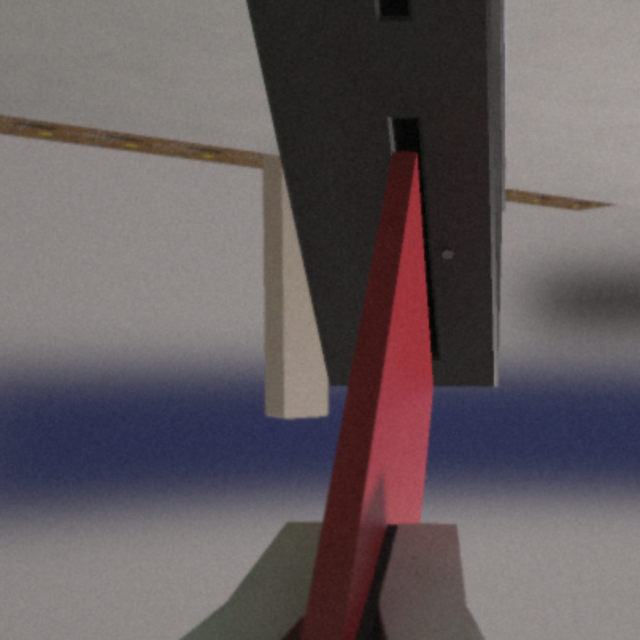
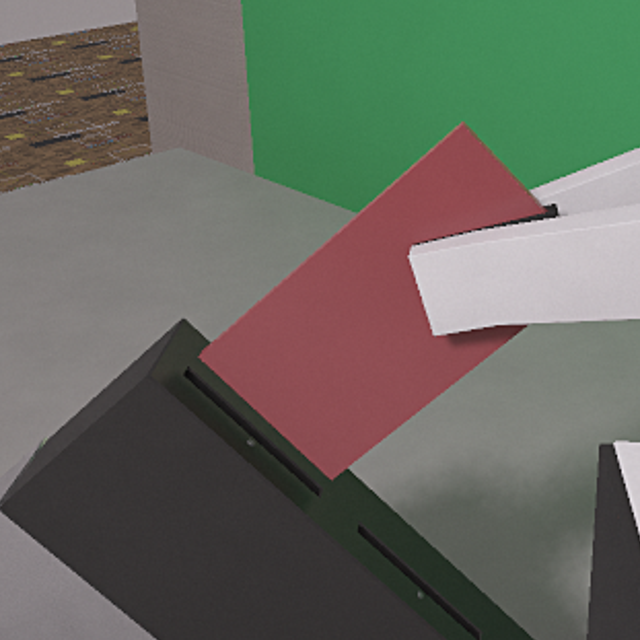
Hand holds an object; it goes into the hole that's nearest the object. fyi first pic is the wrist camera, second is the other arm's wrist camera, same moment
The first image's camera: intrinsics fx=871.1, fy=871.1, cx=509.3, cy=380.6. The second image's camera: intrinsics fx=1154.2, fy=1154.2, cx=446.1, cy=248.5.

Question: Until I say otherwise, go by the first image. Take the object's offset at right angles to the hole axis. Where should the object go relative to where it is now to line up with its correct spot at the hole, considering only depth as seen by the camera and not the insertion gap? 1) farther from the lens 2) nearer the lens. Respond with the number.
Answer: 2
